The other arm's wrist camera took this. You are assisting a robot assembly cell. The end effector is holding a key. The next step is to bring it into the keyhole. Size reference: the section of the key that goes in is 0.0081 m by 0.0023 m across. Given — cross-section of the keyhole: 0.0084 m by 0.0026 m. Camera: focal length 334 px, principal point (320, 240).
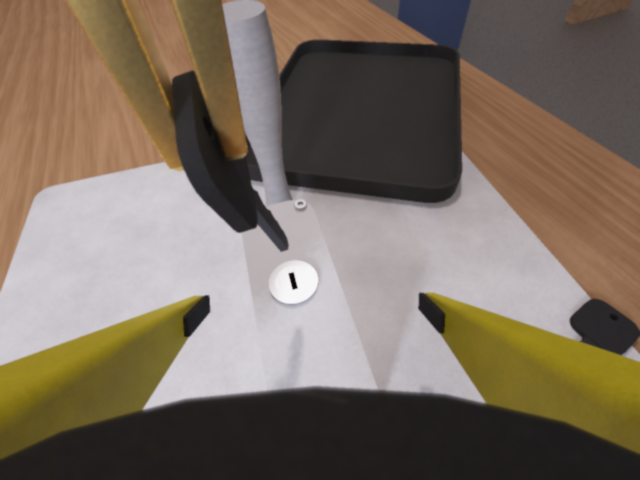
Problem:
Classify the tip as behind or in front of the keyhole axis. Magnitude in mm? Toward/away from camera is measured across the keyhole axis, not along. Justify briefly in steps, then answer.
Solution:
Tip at (284, 242), keyhole at (293, 280)
Gap along the axis ≈ 30.0 mm
Pushed straight in, it lands at (295, 288)
Its miss has a component of 8.3 px toward the viewer
Scale that way ≈ 2.2 px/mm
Offset = 8.3 / 2.2 = 3.8 mm
Final answer: In front, 3.8 mm
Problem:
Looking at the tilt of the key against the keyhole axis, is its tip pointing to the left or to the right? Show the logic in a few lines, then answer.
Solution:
Tip at (284, 242)
50 mm back along its center line: (208, 142)
If it were straight, that would be at (249, 92)
The difference has a component of 49.8 px to the left
At about 5.3 px/mm, that's 49.8 / 5.3 = 9.4 mm
Its rear end leans asin(9.4 / 50) = 11° that way, so its tip points to the right
Final answer: Right
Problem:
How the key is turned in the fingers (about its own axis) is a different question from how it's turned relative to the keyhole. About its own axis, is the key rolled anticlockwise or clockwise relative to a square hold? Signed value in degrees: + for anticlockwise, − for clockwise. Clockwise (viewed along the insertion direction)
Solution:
-2
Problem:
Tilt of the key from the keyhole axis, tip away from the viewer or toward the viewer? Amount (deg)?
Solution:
Away, 13°
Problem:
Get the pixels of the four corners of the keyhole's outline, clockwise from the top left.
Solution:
(287, 273), (294, 271), (298, 288), (292, 290)
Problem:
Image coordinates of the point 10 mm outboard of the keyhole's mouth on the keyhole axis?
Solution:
(289, 267)
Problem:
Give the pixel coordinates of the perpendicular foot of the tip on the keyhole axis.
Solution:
(282, 234)
